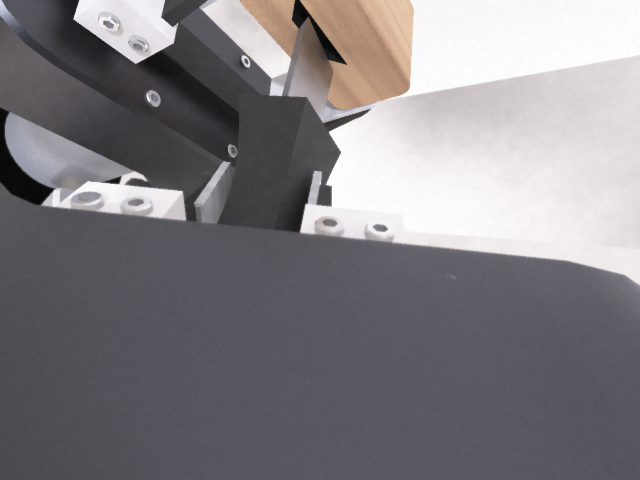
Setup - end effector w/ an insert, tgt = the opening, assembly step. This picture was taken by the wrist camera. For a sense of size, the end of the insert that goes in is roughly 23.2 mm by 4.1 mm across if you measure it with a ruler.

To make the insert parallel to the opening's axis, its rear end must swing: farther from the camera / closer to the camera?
closer
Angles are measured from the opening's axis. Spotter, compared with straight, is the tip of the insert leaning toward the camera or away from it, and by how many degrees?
Toward the camera, 8.9°
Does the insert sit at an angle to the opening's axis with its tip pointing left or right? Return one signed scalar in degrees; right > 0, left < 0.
5.6
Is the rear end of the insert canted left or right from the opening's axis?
left
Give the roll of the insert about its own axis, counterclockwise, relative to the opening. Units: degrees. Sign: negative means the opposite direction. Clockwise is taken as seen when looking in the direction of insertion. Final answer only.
-15.5
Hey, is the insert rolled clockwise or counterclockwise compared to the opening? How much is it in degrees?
15.5° clockwise
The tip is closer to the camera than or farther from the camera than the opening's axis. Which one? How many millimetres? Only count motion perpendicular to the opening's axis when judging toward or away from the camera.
1.9 mm farther
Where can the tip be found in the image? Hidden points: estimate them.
[315, 45]
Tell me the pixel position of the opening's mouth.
[316, 36]
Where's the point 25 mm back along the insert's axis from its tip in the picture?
[294, 131]
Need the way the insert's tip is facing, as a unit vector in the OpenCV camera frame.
[0.21, -0.97, 0.13]
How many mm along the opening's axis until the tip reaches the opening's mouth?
1.1 mm
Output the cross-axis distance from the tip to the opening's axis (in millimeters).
1.9
